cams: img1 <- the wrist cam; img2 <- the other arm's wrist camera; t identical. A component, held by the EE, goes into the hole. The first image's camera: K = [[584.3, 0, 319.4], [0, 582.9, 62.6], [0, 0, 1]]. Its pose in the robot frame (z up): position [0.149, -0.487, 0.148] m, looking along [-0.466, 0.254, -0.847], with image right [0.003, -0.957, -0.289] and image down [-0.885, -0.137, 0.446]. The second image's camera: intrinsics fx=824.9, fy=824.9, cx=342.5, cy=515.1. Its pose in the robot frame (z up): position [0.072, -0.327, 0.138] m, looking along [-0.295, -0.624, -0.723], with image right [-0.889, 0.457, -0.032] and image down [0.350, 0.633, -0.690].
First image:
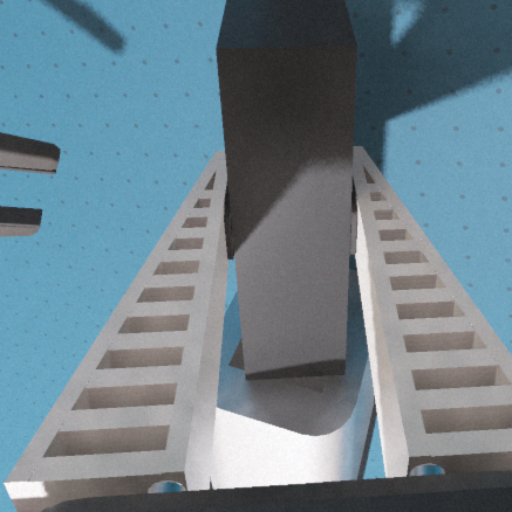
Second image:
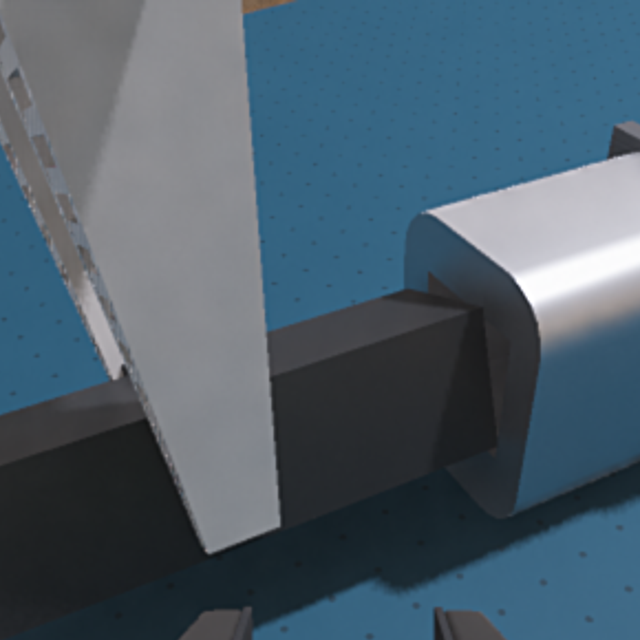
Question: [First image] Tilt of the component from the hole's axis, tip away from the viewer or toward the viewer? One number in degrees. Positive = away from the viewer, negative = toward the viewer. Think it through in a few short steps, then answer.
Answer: Tip at x=294, y=334
50 mm back along its center line: x=291, y=211
If it were straight, that would be at x=291, y=211
The difference has a component of 0.0 px toward the viewer
At about 2.53 px/mm, that's 0.0 / 2.53 = 0.0 mm
Its rear end leans asin(0.0 / 50) = 0° that way
Answer: 0
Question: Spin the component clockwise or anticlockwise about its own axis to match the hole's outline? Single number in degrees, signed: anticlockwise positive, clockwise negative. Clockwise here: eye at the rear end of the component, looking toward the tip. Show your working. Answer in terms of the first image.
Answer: Across its tip, its midline runs from x=247, y=336 to x=340, y=331
Matched to the hole, that would run from x=251, y=322 to x=339, y=346
So it's rolled about 20° anticlockwise
Answer: -20
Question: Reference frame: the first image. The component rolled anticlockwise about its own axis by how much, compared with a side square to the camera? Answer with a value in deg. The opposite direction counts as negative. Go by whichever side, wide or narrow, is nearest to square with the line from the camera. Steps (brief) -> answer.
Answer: Across its tip, its midline runs from x=247, y=336 to x=340, y=331
Square to the camera, that would run from x=247, y=336 to x=340, y=331
So it's rolled about 0°
Answer: 0
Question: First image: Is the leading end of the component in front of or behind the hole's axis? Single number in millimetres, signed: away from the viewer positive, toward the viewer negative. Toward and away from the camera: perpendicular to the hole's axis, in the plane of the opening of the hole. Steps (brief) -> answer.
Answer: The first image: tip at x=294, y=334, hole at x=290, y=336
The second image: tip at x=451, y=364, hole at x=462, y=365
Let g be the gap along the axis, d the offset away from the first image's camera, and s the offset to the right in the first image
s ≈ 1.2 mm
In the first image it looks 0.7 mm out along the axis: 0.6 g + 0.8 d = 0.7
In the second image it looks 2.0 mm out along the axis: 0.88 g + 0.17 d + 0.44 s = 2.0
Solving: g = 1.8 mm, d = -0.4 mm
Answer: -0.4
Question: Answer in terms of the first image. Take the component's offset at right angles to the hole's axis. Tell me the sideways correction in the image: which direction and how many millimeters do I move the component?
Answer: Left, 1.2 mm
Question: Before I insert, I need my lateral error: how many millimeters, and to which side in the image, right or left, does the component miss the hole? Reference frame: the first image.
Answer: 1.2 mm, right
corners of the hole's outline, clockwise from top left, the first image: x=264, y=289, x=347, y=310, x=322, y=393, x=228, y=365
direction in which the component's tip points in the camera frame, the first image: [0.00, 0.88, 0.47]
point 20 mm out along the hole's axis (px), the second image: x=378, y=394
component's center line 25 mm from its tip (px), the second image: x=346, y=401
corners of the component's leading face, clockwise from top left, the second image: x=408, y=288, x=482, y=307, x=498, y=446, x=426, y=411
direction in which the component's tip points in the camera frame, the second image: [0.89, -0.35, 0.30]
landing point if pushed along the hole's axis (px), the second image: x=458, y=362
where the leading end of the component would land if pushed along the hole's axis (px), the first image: x=294, y=337
